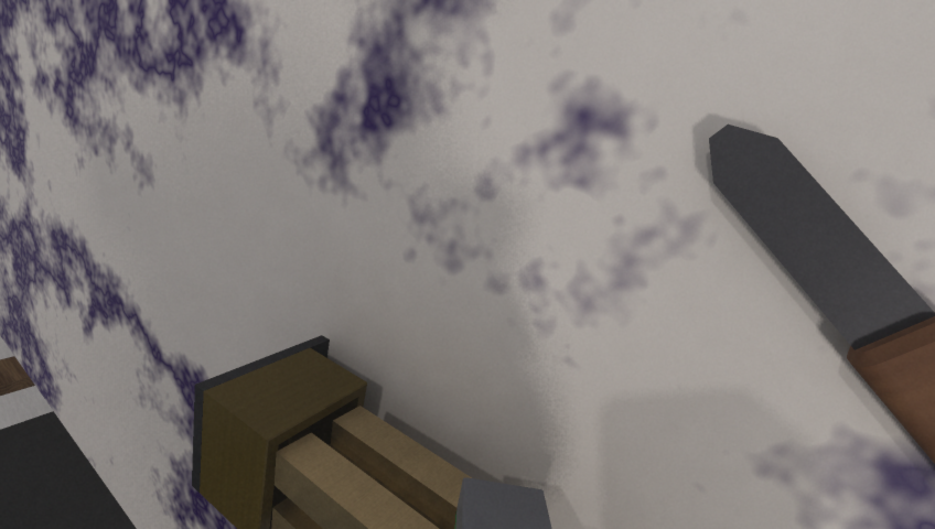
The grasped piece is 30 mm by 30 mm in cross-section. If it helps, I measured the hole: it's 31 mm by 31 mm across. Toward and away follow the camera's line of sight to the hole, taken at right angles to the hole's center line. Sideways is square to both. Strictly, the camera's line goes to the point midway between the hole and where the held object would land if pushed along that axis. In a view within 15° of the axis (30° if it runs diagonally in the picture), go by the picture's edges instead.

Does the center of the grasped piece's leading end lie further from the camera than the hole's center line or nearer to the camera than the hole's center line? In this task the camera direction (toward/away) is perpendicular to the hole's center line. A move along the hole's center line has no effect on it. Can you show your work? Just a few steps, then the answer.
Tip at [318, 467], hole at [317, 458]
Gap along the axis ≈ 3.0 mm
Pushed straight in, it lands at [311, 462]
Its miss has a component of 2.2 px nearer to the camera
Scale that way ≈ 1.59 px/mm
Offset = 2.2 / 1.59 = 1.4 mm
=> nearer
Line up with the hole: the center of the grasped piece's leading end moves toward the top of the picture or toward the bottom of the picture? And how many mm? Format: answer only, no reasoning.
up, 1.7 mm
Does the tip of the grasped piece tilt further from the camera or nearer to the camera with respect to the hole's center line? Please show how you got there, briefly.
Tip at [318, 467]
30 mm back along its center line: [390, 525]
If it were straight, that would be at [394, 525]
The difference has a component of 2.7 px nearer to the camera
At about 1.15 px/mm, that's 2.7 / 1.15 = 2.3 mm
Its rear end leans asin(2.3 / 30) = 4° that way, so its tip points further from the camera
=> further
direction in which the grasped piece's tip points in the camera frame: [-0.82, -0.30, 0.49]
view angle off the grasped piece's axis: 57°
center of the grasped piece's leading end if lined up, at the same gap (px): [323, 464]
